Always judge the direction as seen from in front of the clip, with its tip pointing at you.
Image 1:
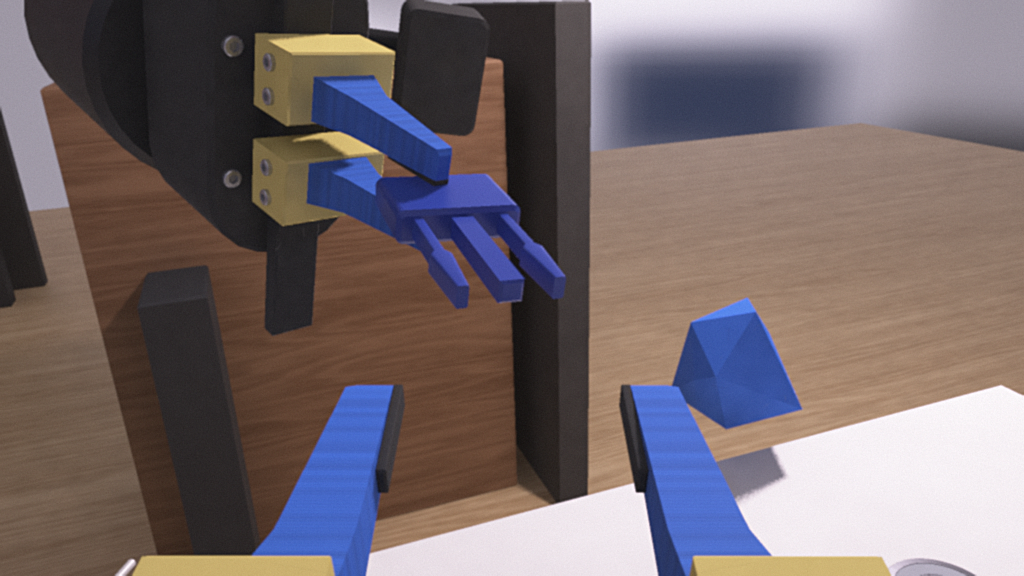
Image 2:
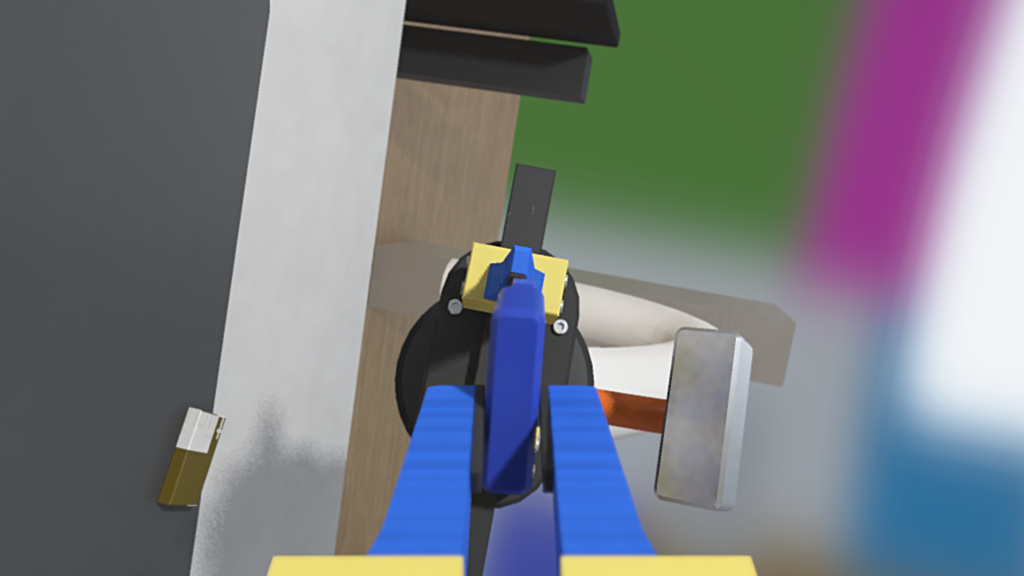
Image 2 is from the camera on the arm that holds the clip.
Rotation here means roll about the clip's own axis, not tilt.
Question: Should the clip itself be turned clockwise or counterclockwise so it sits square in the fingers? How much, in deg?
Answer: 4 degrees clockwise
